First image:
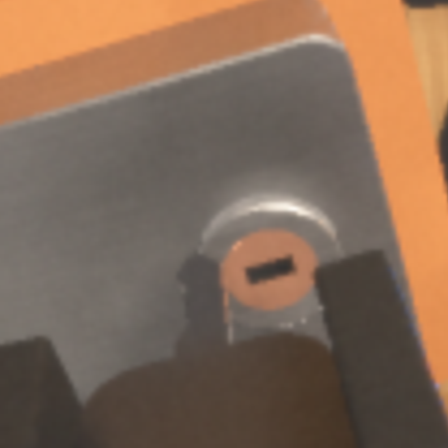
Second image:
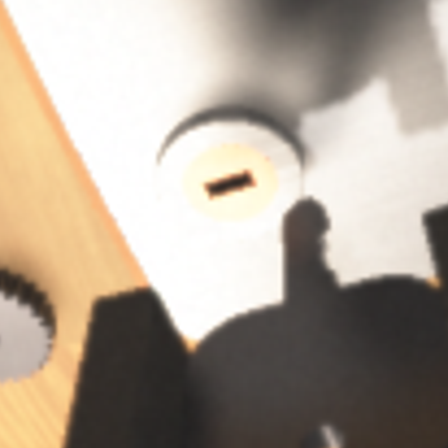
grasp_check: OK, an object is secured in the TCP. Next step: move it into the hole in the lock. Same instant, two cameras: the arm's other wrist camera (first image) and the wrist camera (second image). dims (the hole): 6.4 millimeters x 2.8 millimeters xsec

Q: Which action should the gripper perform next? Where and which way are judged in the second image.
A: Tilt the object's back end 3.5 degrees away from the camera, pivoting on its tip. Shift the object 9.4 mm left and 2.6 mm toward the camera. Then slide it straight in.
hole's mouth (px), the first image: (270, 270)
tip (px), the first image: (197, 263)
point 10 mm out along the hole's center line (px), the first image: (276, 312)
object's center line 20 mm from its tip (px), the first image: (205, 364)
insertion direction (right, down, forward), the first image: [-0.01, -0.27, 0.96]
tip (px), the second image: (306, 205)
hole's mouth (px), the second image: (229, 184)
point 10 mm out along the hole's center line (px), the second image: (230, 234)
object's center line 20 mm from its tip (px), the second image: (315, 307)
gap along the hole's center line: 2.1 mm
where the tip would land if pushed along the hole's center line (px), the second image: (305, 195)
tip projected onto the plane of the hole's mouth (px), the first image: (197, 255)

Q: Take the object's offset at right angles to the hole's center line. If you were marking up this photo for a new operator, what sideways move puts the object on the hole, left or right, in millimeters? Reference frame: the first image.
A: Right, 9.2 mm
